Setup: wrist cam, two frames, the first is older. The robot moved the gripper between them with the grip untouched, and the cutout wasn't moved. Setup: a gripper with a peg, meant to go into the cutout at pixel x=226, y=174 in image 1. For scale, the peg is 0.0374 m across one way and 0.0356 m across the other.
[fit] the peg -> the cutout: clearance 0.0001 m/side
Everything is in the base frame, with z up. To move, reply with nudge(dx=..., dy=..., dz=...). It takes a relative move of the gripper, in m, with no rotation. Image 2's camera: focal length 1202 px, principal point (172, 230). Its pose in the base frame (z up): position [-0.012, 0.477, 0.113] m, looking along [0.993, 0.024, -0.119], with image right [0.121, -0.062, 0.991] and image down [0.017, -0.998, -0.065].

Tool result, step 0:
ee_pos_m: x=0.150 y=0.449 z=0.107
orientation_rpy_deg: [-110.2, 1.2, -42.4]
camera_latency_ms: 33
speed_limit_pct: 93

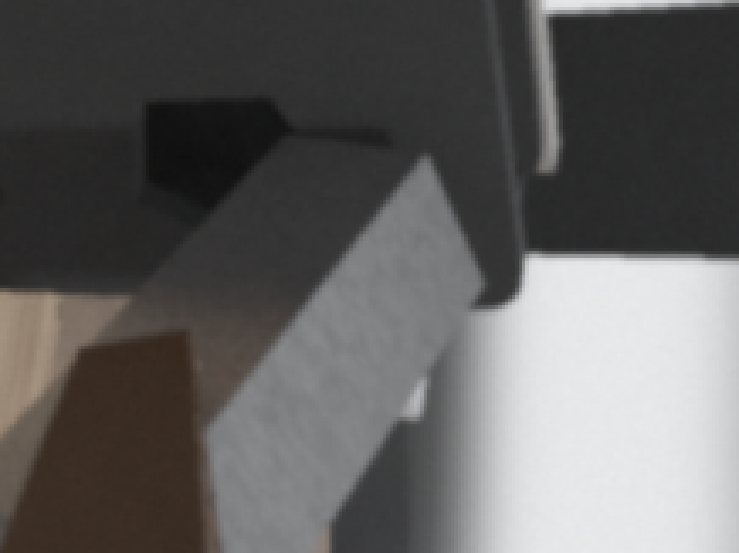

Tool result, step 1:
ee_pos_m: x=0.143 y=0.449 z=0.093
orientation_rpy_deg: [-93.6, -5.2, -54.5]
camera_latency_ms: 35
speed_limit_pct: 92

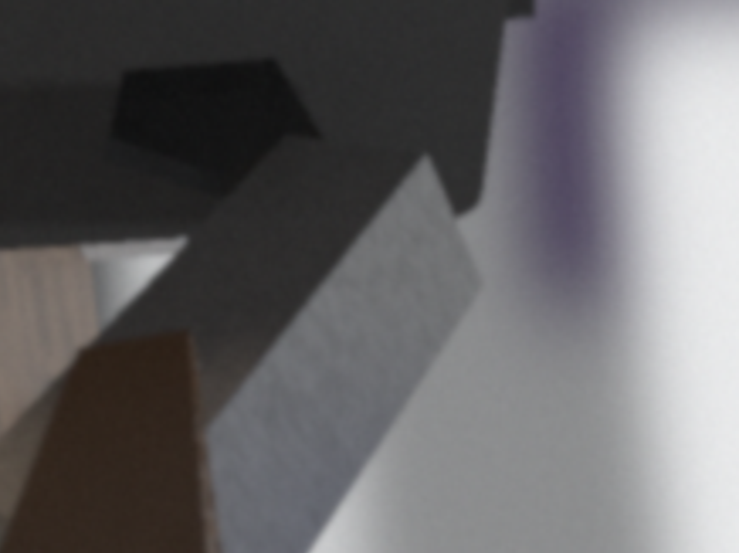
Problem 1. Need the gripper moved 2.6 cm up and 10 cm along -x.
nudge(dx=-0.100, dy=0.000, dz=0.026)
